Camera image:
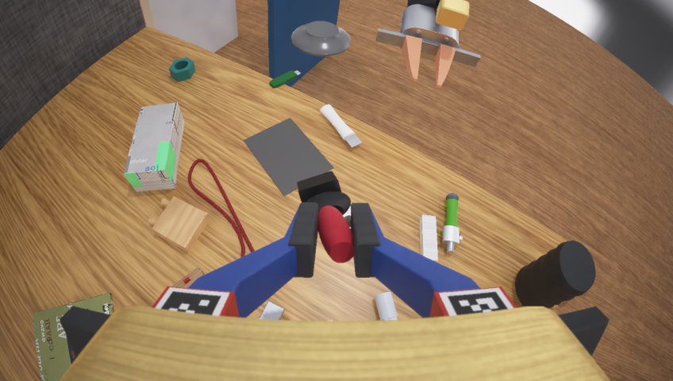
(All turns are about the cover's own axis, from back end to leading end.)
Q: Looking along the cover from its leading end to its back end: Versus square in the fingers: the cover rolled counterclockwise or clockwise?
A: Clockwise

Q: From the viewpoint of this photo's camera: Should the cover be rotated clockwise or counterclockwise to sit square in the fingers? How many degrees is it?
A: Clockwise, 16°

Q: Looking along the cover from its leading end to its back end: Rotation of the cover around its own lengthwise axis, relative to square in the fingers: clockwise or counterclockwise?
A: Clockwise

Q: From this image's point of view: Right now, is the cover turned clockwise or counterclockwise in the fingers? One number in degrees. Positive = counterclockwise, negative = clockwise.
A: 16
